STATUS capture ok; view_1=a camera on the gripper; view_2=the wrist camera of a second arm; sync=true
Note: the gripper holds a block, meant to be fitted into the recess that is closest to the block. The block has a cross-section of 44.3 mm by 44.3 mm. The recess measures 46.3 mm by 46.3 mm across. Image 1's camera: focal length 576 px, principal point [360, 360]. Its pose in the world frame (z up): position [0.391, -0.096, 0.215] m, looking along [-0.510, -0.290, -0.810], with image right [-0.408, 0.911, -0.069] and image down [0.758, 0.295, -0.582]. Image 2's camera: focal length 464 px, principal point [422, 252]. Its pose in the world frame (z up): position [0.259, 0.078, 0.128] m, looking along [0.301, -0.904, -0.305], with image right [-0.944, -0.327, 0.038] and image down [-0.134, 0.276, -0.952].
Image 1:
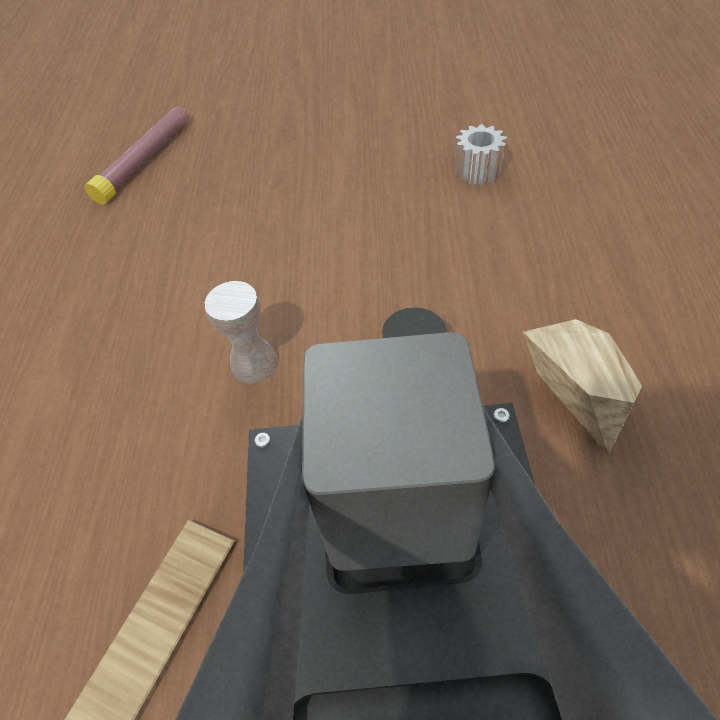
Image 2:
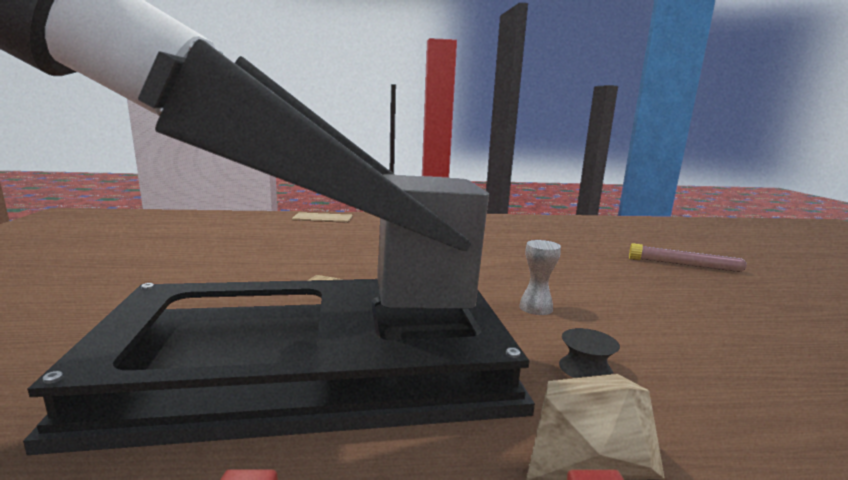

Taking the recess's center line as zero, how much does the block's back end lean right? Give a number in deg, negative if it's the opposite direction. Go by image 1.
0
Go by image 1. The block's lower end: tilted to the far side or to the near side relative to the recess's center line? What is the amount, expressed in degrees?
near side, 2°
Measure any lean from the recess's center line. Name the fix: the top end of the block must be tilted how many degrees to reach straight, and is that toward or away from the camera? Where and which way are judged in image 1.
2 degrees toward the camera
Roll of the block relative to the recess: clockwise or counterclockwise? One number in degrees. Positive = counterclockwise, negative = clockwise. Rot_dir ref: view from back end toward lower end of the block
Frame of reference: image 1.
-1
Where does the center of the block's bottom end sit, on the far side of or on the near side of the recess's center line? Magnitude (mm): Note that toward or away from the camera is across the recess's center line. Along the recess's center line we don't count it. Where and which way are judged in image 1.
near side, 0.2 mm
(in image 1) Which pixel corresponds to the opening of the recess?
[397, 511]
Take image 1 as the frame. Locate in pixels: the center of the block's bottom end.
[396, 497]
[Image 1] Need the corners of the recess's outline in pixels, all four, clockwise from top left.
[326, 457], [453, 444], [478, 574], [333, 589]
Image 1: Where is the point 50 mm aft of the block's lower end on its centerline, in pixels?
[391, 412]
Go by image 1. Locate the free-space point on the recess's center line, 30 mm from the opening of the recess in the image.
[395, 474]
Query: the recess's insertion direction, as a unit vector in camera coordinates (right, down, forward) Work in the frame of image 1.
[0.07, 0.58, 0.81]
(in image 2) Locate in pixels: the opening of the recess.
[422, 314]
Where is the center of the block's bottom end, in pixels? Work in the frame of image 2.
[423, 290]
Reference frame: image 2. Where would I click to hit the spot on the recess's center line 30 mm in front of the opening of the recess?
[425, 258]
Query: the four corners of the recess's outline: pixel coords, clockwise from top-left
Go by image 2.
[374, 298], [456, 295], [479, 334], [380, 338]
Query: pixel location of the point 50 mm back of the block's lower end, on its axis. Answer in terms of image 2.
[431, 190]
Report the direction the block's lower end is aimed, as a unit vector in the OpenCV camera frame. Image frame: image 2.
[-0.08, 0.95, 0.29]
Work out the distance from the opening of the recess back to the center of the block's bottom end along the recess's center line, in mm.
13.5 mm
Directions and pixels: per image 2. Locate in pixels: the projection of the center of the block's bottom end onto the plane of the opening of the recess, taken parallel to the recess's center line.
[422, 314]
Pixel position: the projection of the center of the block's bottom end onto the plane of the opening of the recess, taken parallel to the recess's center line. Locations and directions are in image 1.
[397, 512]
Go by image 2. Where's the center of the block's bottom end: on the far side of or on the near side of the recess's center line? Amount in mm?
0.0 mm
